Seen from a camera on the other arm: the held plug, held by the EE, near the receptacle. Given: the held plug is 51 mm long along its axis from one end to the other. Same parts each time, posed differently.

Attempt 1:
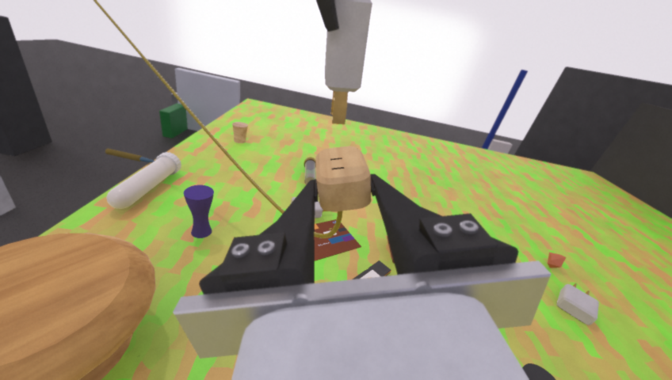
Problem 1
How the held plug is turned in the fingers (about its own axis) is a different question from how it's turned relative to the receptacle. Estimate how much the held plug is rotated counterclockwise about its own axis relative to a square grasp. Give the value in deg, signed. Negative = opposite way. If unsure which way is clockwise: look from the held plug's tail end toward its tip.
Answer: +19
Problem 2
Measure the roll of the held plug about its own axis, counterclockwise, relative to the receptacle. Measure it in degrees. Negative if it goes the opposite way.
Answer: -1
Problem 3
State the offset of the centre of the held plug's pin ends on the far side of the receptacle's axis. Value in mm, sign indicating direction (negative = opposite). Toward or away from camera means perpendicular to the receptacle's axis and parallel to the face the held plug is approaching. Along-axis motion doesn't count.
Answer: -2.3
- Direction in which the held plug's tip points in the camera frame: [-0.09, 0.82, 0.56]

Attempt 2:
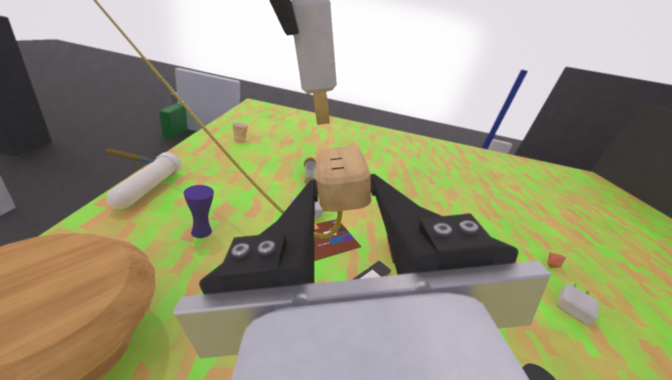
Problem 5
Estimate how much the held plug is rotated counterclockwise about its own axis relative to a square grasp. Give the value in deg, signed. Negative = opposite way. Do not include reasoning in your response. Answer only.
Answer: +23
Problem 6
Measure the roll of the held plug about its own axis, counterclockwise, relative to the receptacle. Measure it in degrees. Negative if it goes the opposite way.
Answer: +1
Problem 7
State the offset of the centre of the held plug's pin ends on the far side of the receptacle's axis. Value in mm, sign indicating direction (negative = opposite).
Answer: -0.3
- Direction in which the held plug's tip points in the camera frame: [0.09, 0.81, 0.57]

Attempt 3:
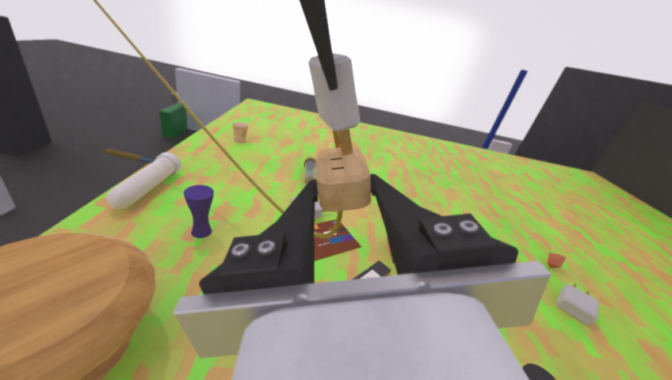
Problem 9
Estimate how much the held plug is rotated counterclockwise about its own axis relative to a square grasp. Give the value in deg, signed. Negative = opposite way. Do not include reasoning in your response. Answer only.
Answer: +13
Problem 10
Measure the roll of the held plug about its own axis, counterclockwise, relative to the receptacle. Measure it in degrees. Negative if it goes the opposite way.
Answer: +13
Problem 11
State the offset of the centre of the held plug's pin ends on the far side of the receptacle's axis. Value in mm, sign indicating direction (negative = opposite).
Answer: +12.5
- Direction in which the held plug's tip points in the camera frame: [0.18, 0.83, 0.53]

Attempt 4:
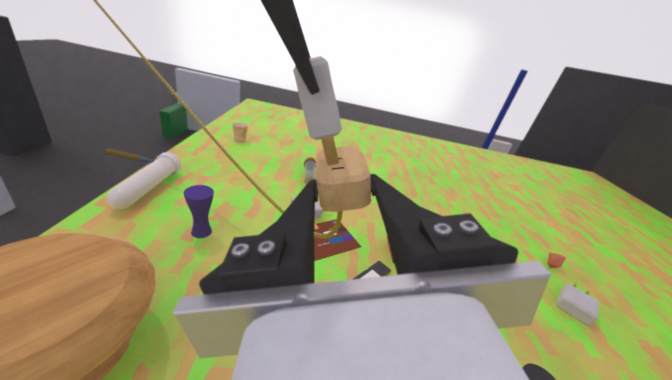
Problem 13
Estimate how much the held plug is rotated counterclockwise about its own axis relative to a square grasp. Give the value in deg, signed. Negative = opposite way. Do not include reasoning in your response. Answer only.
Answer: 0
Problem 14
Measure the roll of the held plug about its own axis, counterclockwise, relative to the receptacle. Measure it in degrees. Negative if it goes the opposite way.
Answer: 0
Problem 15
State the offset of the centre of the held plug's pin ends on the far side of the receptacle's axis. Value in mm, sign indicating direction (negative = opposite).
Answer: -0.1
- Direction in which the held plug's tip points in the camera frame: [0.20, 0.86, 0.48]

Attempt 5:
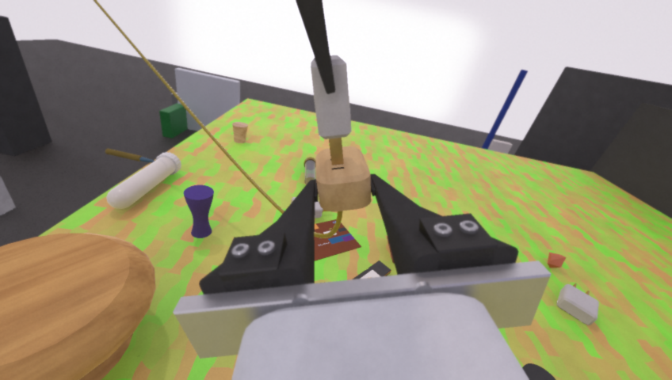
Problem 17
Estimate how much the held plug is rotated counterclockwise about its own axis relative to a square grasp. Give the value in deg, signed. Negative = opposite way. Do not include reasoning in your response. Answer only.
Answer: 0
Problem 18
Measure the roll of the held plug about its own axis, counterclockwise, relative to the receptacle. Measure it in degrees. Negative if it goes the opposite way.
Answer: 0
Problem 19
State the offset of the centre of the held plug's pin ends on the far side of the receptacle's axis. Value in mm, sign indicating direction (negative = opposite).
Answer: +0.1
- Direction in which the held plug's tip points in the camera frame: [0.09, 0.86, 0.50]

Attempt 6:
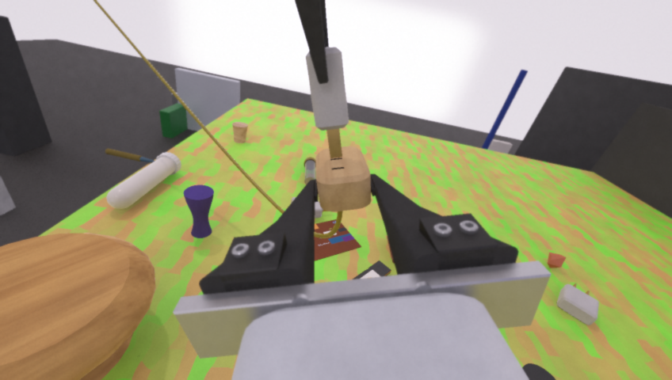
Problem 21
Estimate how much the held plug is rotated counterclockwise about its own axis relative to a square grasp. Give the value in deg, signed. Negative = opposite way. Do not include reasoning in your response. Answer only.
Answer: +3
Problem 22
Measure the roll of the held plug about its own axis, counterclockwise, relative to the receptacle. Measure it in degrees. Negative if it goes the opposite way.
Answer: -2
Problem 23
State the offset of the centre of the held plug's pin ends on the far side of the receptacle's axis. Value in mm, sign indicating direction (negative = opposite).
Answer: 0.0
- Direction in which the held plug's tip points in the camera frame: [0.12, 0.87, 0.47]

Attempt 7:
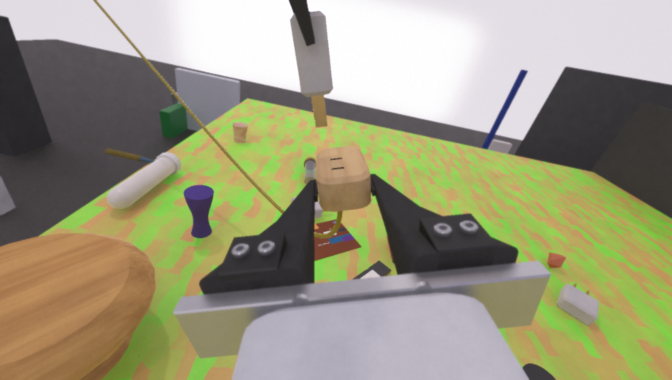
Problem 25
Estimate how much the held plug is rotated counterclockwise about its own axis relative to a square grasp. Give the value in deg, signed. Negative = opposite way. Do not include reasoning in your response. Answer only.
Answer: 0
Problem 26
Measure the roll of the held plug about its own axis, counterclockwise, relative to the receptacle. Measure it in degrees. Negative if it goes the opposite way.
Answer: +3
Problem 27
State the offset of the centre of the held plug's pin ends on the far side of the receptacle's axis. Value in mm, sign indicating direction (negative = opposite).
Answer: +10.4
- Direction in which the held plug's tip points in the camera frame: [0.10, 0.87, 0.48]
